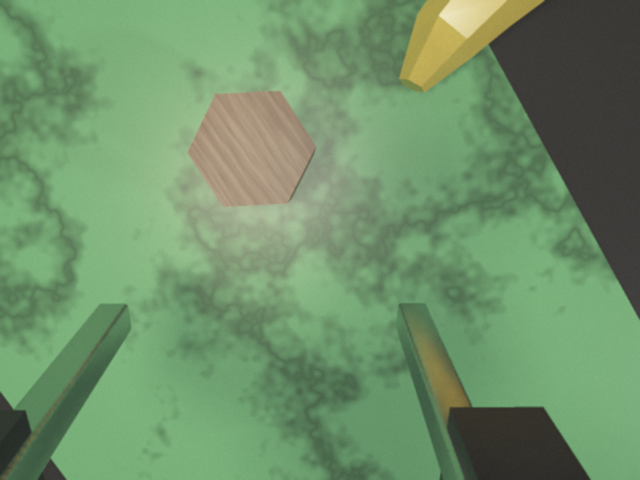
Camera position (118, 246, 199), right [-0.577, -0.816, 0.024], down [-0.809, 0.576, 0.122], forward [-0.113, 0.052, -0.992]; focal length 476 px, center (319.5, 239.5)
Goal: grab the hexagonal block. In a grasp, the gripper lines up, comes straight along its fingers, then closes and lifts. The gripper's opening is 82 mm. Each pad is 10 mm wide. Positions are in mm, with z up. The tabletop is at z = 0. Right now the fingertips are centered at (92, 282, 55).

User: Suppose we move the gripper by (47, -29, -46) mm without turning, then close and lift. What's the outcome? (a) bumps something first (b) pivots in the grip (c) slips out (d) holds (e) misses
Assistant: d
